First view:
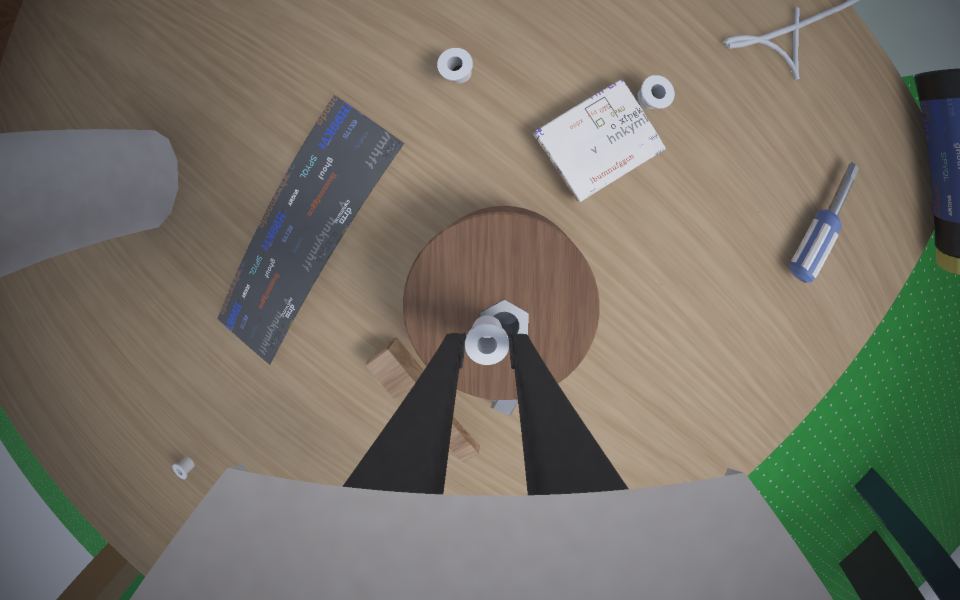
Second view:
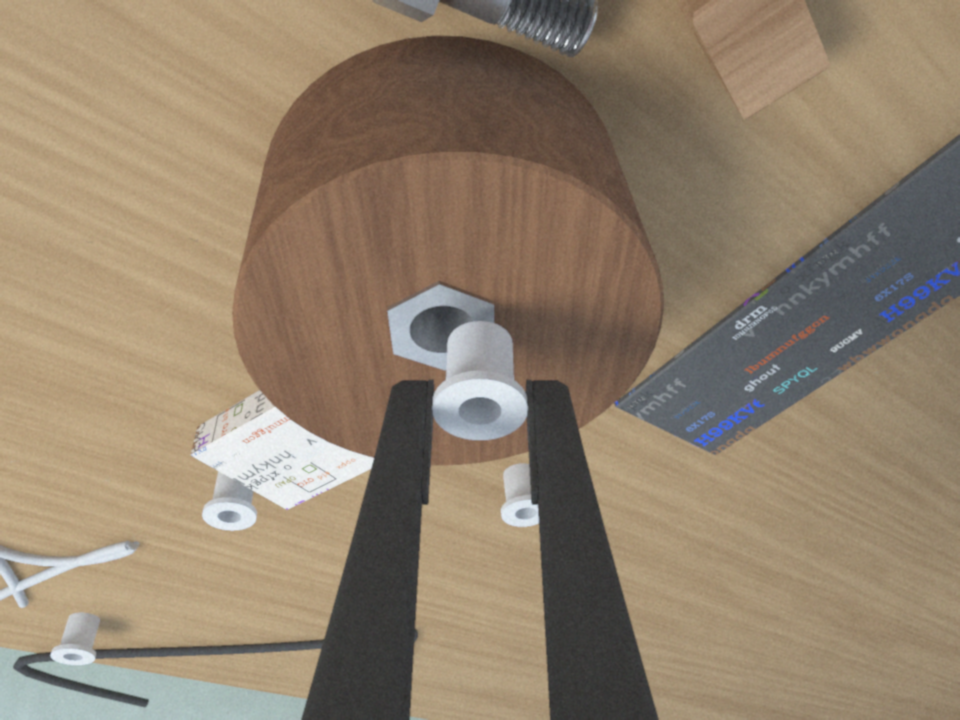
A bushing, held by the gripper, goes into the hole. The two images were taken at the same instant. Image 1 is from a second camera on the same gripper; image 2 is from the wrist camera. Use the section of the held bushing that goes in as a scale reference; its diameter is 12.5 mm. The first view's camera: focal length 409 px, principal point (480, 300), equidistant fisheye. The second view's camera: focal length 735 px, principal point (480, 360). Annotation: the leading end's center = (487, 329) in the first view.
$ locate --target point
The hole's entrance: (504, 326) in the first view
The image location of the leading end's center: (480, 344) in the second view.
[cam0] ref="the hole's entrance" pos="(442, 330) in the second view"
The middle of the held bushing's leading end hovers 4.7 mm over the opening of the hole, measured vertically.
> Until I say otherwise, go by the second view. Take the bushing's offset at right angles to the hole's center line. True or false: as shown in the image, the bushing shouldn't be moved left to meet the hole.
False
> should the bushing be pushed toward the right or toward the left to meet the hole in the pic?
toward the left
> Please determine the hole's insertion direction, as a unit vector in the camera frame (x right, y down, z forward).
[-0.07, -0.72, 0.69]
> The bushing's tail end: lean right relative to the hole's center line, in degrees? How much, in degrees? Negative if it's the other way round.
-4.3
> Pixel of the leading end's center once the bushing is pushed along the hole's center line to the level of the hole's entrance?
(478, 327)
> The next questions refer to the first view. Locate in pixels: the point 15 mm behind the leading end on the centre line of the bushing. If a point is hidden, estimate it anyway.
(487, 343)
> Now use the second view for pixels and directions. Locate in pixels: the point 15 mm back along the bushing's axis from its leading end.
(480, 404)
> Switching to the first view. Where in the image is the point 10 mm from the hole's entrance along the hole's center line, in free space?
(503, 334)
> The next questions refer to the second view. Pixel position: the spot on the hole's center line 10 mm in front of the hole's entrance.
(444, 367)
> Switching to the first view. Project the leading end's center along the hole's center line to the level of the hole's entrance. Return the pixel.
(488, 325)
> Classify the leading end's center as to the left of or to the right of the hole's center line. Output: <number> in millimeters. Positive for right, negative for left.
-7.0
